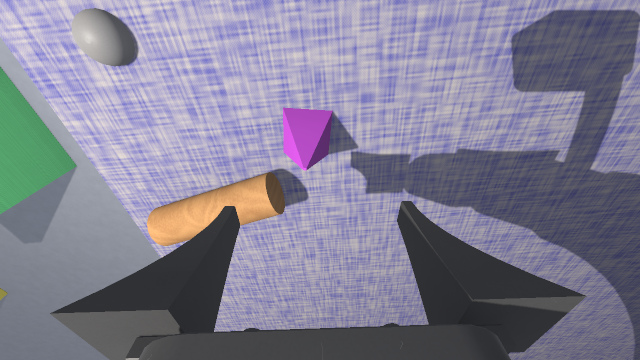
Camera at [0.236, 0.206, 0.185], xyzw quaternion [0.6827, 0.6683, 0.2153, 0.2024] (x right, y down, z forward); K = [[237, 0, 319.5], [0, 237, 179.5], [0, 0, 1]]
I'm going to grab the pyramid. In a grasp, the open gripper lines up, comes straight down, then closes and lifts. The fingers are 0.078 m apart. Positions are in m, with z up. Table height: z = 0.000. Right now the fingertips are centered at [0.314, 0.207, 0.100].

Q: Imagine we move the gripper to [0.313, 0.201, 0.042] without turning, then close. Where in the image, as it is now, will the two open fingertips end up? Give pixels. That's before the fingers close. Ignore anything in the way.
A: [250, 156] and [365, 153]

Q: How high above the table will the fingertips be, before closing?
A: 0.042 m

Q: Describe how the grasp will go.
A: It's held firmly, and lifts cleanly.

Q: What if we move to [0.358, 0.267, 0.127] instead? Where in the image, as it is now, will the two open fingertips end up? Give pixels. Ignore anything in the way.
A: [364, 316] and [521, 311]

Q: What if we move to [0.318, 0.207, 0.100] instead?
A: [239, 220] and [397, 216]

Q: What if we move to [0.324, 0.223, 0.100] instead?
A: [273, 228] and [427, 223]

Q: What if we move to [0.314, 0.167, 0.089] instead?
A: [166, 203] and [318, 199]
